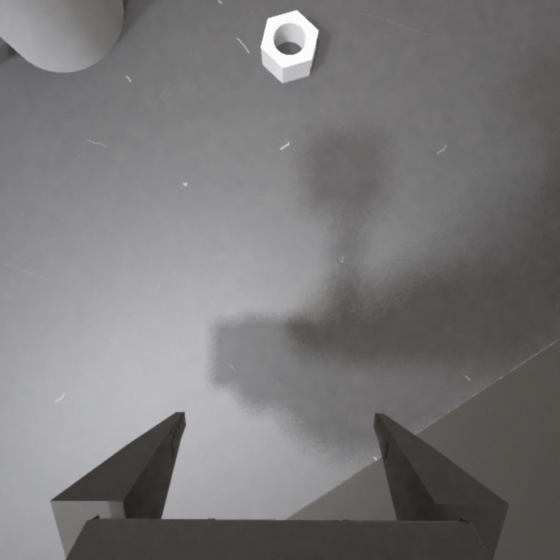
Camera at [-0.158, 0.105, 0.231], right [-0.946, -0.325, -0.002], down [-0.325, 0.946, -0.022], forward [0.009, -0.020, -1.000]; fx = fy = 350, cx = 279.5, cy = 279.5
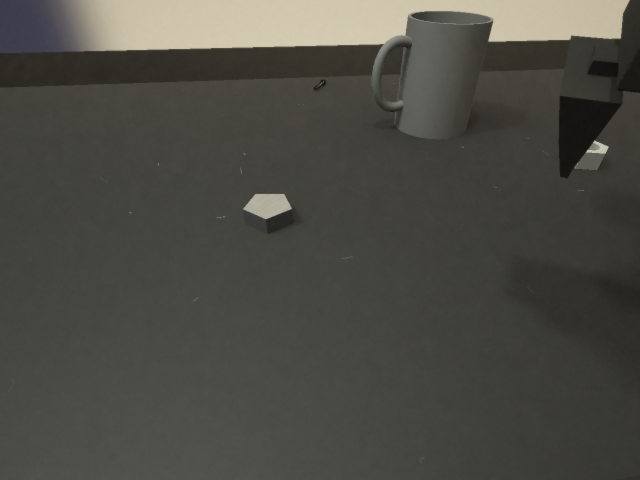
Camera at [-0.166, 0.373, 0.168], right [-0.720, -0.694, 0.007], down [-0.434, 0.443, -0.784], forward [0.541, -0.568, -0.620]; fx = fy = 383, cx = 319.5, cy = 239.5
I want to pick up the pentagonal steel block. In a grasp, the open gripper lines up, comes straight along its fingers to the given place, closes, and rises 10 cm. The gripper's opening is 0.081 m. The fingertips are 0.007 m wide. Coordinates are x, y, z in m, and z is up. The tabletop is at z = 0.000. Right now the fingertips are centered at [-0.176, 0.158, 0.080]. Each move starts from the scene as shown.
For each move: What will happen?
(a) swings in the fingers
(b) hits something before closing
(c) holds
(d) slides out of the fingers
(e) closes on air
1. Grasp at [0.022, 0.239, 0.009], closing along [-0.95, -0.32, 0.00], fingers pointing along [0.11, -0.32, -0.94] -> c
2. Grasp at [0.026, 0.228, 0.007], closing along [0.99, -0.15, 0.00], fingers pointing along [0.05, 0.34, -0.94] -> c
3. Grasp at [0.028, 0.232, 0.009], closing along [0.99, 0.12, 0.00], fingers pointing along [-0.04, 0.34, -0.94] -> c
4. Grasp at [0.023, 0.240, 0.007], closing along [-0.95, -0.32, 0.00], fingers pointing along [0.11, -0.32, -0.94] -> c
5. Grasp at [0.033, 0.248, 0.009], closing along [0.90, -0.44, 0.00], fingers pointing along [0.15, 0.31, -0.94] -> d
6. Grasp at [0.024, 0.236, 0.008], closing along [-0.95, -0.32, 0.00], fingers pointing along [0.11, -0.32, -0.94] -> c
